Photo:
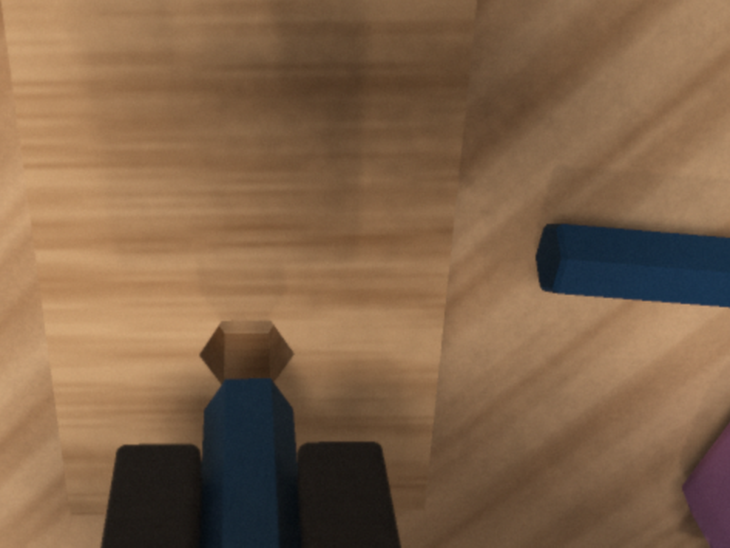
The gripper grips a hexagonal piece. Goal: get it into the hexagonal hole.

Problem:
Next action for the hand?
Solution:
It's lined up and straight, so push it straight in.
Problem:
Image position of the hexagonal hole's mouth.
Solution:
x=246, y=354
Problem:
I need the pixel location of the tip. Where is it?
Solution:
x=248, y=405
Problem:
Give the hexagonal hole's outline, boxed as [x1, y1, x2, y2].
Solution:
[201, 320, 291, 387]
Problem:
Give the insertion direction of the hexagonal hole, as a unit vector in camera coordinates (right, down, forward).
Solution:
[0.00, -0.45, 0.89]
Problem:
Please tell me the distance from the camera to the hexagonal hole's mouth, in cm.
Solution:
12.0 cm
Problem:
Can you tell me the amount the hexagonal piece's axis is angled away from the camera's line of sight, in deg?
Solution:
41°
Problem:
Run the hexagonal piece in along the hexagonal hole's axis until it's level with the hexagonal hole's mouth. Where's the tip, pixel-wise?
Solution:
x=247, y=355
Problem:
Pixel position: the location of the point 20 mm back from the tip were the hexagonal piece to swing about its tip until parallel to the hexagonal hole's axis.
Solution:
x=250, y=542
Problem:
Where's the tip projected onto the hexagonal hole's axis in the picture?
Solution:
x=247, y=404
